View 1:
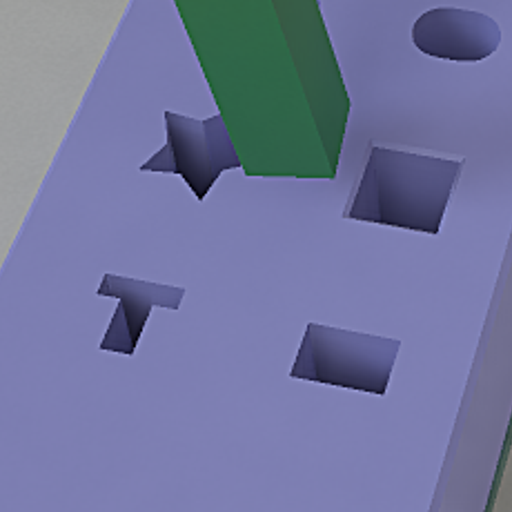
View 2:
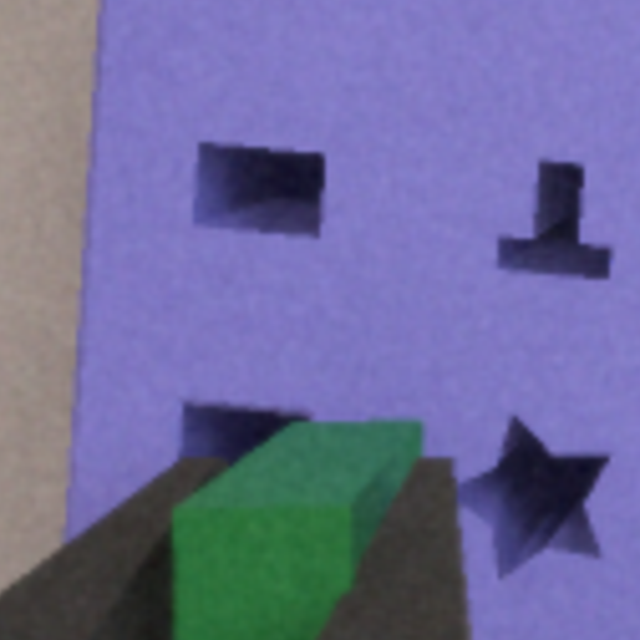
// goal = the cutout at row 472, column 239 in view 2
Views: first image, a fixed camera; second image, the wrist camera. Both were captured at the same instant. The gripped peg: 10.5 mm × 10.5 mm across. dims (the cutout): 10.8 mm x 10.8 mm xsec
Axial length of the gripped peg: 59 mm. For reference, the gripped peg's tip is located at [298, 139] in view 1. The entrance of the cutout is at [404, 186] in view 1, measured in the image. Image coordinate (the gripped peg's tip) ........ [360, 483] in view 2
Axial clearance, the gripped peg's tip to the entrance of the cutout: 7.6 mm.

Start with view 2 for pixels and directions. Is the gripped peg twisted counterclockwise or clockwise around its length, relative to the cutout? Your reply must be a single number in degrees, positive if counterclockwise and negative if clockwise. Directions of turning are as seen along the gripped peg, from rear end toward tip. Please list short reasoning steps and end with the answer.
Across its tip, its midline runs from [295, 485] to [425, 482]
Matched to the cutout, that would run from [295, 478] to [425, 488]
So it's rolled about 6° counterclockwise
Final answer: 6
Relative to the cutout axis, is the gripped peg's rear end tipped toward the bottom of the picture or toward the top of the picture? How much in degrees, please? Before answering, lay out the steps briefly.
Tip at [360, 483]
50 mm back along its center line: [281, 571]
If it were straight, that would be at [195, 631]
The difference has a component of 57.4 px toward the top of the picture
At about 15.15 px/mm, that's 57.4 / 15.15 = 3.8 mm
Its rear end leans asin(3.8 / 50) = 4° that way, so its tip points toward the bottom of the picture
Final answer: Up, 4°
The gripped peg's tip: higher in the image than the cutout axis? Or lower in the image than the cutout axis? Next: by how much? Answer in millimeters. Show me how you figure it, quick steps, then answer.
Tip at [360, 483], cutout at [239, 472]
Gap along the axis ≈ 7.6 mm
Pushed straight in, it lands at [379, 466]
Its miss has a component of 5.2 px toward the top of the picture
Scale that way ≈ 11.5 px/mm
Offset = 5.2 / 11.5 = 0.5 mm
Final answer: Higher, 0.5 mm
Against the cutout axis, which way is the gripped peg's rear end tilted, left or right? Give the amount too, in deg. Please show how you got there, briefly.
Tip at [360, 483]
50 mm back along its center line: [281, 571]
If it were straight, that would be at [195, 631]
The difference has a component of 86.2 px right
At about 15.57 px/mm, that's 86.2 / 15.57 = 5.5 mm
Its rear end leans asin(5.5 / 50) = 6° that way, so its tip points left
Final answer: Right, 6°
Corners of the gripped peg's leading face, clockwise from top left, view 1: [263, 101], [350, 103], [334, 178], [245, 175]
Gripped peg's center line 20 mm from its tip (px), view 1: [260, 34]
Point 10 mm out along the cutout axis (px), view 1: [400, 133]
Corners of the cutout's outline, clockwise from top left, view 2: [180, 405], [307, 416], [298, 540], [171, 528]
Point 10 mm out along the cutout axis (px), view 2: [207, 495]
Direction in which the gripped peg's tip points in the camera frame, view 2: [-0.14, -0.03, 0.99]
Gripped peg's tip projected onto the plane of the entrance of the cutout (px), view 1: [304, 179]
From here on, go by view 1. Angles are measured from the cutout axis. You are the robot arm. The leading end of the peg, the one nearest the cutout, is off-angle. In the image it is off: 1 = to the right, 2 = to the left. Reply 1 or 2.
1
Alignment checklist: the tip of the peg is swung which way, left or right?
right
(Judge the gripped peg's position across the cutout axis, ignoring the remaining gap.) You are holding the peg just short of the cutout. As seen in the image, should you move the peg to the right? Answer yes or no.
Yes
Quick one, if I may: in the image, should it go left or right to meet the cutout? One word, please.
right
